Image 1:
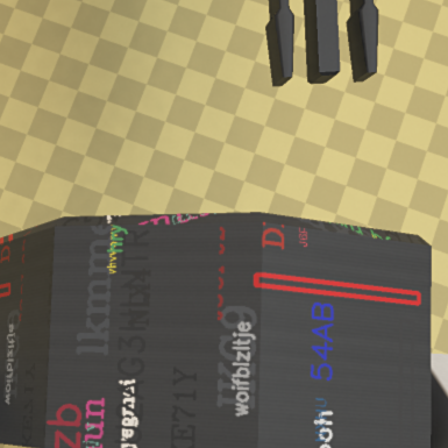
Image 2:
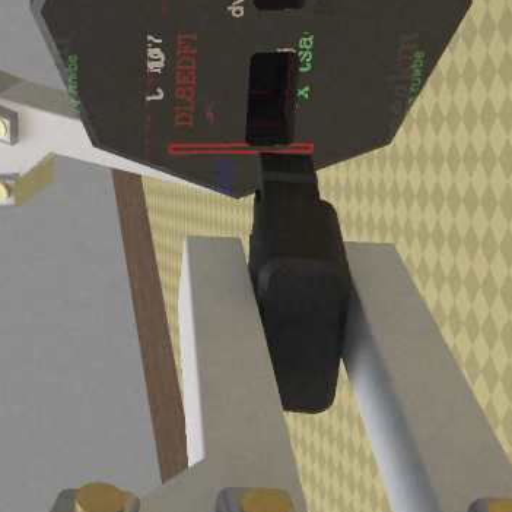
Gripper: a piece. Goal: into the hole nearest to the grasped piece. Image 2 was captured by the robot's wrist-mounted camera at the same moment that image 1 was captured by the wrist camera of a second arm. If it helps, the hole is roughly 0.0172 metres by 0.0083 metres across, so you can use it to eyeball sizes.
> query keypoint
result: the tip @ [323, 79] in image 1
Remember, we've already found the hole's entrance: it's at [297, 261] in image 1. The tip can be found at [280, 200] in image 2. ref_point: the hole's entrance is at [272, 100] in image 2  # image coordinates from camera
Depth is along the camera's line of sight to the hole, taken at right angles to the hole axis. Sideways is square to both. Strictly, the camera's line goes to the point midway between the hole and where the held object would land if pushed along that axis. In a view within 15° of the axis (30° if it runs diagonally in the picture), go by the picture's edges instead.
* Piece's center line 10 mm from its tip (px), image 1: [320, 19]
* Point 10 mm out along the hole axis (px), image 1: [298, 201]
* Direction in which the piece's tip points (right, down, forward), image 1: [0.04, 1.00, -0.01]
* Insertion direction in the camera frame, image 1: [-0.05, 0.99, -0.12]
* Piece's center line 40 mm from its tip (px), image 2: [296, 328]
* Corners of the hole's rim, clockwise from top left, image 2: [250, 52], [301, 51], [293, 146], [244, 146]
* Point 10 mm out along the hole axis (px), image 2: [281, 125]
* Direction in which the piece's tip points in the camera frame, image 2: [0.15, -0.38, 0.92]
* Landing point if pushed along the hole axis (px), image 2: [253, 115]
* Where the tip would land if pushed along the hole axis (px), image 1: [320, 259]

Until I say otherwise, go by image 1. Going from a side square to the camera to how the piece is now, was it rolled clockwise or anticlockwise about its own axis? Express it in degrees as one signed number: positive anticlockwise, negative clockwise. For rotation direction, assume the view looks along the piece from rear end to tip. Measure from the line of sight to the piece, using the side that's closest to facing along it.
15

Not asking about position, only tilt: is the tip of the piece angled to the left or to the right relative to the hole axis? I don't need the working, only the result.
Right

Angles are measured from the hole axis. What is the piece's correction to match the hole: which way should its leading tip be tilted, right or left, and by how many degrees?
Left, 4 degrees

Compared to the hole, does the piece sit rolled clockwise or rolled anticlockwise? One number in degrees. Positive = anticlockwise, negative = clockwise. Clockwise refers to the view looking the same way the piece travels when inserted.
-3

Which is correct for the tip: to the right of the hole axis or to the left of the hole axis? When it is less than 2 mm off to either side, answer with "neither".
Right

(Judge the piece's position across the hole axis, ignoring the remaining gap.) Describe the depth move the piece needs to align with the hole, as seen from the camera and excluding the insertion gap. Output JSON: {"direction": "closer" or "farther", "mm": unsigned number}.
{"direction": "farther", "mm": 2}

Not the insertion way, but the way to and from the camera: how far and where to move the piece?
2 mm farther from the camera

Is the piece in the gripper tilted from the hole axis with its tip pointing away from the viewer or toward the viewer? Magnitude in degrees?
Away, 7°

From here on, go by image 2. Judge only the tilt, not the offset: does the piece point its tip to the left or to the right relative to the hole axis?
Right

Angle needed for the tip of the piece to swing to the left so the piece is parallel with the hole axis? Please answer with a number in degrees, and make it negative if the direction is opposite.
4
